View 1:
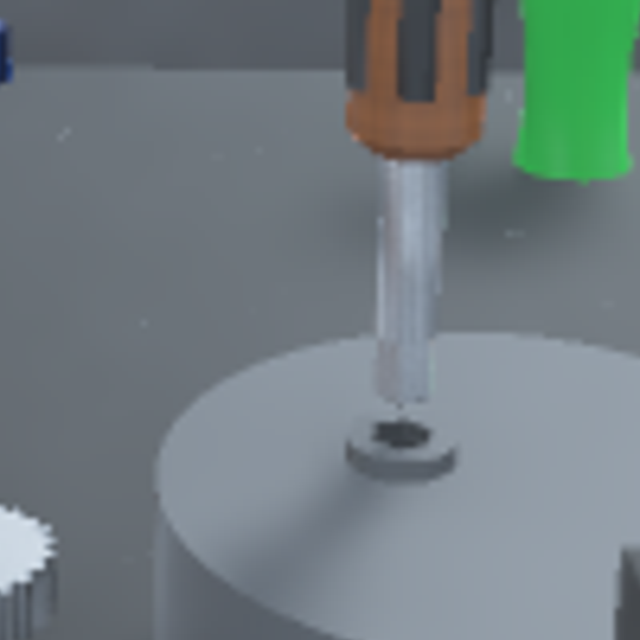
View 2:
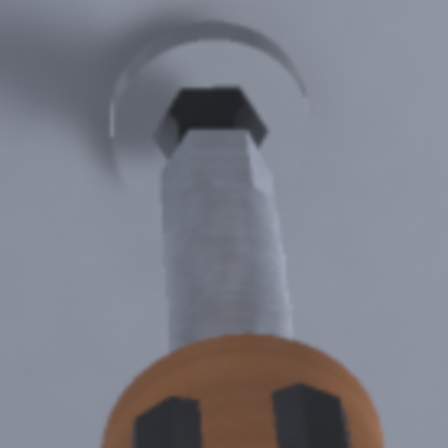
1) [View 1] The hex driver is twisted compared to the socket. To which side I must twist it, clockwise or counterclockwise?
Counterclockwise
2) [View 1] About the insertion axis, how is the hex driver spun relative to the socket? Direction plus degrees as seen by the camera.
CW 3.4°
